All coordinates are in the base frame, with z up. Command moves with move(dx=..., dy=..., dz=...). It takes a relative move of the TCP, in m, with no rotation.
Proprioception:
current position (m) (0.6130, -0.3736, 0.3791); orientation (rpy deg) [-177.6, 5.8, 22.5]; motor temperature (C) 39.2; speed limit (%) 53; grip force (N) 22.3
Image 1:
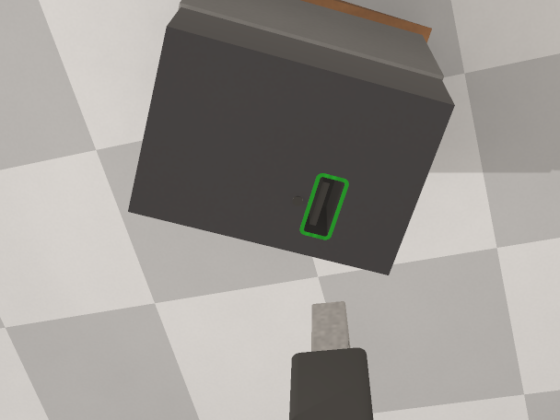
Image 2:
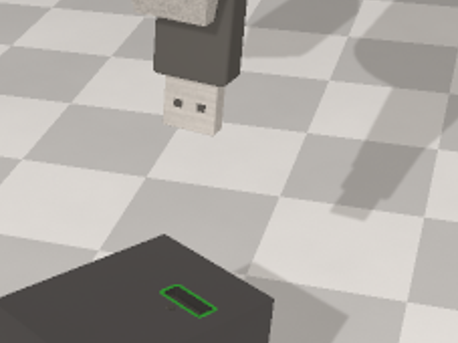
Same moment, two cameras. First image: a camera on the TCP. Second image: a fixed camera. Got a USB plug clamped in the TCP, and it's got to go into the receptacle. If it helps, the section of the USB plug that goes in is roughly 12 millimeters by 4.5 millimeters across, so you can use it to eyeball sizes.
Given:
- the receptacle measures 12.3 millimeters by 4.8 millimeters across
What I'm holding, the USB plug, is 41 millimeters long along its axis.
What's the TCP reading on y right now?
-0.3736 m
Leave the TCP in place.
move(dx=0.0000, dy=0.0000, dz=0.0000)
